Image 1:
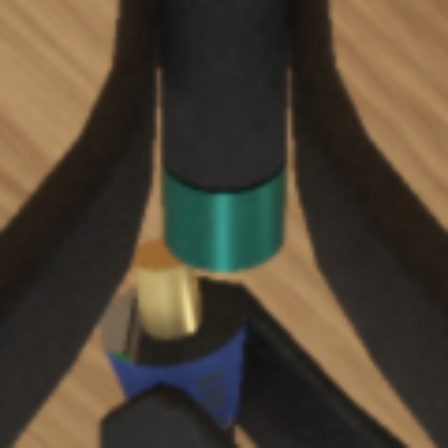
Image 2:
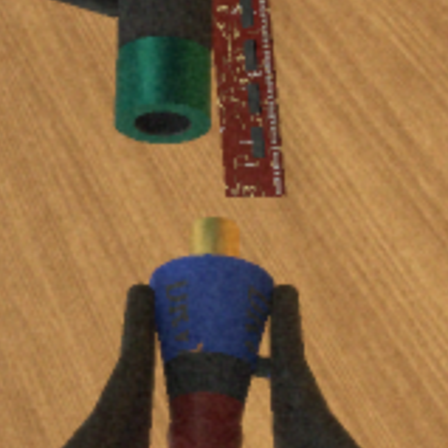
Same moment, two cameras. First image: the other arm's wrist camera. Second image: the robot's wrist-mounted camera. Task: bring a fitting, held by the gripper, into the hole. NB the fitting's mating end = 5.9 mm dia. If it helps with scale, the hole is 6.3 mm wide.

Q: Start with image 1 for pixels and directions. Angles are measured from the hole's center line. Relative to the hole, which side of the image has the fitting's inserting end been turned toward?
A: Left

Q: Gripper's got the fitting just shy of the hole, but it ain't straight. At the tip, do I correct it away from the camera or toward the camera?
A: Toward

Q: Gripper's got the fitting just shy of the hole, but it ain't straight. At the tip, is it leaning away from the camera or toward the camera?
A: Away

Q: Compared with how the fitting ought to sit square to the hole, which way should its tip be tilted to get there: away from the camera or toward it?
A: Toward it

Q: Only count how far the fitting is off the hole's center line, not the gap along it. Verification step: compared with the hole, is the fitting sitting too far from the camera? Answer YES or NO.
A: YES

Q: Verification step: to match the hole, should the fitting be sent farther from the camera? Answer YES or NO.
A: NO

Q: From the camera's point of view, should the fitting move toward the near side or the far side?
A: Toward the near side.

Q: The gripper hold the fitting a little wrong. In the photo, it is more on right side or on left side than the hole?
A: Left side
